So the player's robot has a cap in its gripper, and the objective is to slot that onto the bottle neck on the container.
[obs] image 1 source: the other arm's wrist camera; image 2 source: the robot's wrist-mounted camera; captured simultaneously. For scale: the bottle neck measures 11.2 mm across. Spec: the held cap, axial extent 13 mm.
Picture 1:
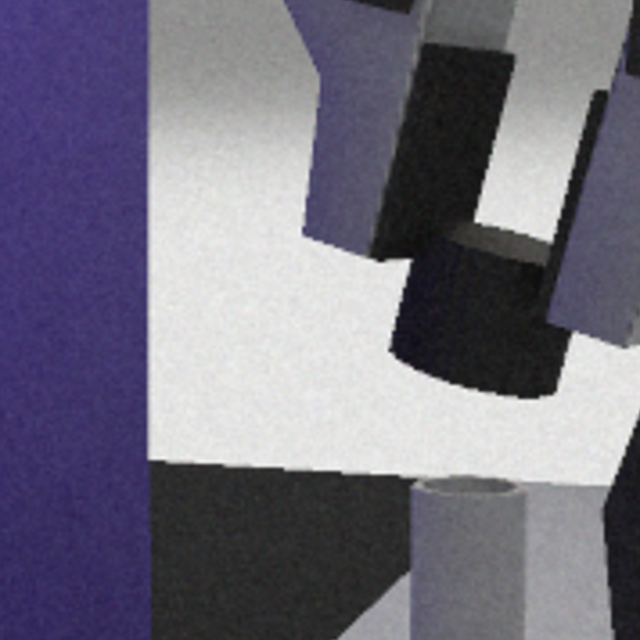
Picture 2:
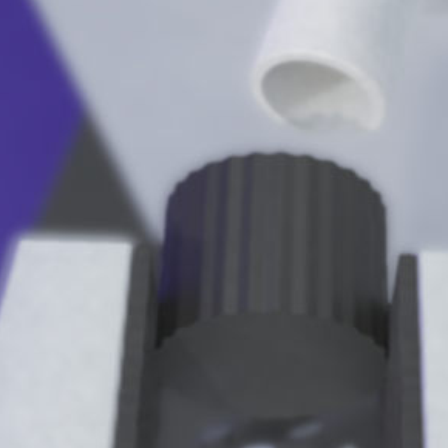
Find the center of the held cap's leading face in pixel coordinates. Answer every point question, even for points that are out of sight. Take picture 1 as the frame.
(472,368)
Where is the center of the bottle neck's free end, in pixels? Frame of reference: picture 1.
(469,485)
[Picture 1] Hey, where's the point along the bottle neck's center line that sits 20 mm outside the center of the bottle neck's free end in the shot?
(472,279)
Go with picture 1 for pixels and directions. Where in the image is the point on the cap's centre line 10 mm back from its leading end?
(498,270)
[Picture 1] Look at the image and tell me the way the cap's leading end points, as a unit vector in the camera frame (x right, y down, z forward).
[-0.23, 0.95, 0.22]
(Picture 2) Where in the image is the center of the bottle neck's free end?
(317,99)
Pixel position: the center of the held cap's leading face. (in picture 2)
(276,214)
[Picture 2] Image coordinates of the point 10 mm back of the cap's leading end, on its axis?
(272,333)
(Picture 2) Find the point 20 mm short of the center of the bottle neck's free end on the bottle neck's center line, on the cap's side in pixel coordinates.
(241,313)
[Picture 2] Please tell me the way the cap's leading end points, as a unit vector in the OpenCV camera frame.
[0.02, -0.84, 0.54]
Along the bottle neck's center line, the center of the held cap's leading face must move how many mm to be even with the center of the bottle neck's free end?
11 mm
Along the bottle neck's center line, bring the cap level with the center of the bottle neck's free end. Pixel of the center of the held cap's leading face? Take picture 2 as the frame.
(317,97)
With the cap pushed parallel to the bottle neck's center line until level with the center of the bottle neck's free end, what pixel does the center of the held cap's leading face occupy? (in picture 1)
(470,485)
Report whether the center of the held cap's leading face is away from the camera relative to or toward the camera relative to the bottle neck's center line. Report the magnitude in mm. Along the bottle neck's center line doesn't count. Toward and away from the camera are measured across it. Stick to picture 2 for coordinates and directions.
0 mm
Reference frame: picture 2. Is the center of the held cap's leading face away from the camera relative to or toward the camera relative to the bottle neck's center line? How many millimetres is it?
0 mm
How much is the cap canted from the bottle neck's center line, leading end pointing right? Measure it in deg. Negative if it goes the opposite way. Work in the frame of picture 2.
-15
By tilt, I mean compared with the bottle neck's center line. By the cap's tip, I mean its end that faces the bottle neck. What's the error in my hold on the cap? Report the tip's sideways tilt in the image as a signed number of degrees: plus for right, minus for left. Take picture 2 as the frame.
-15°
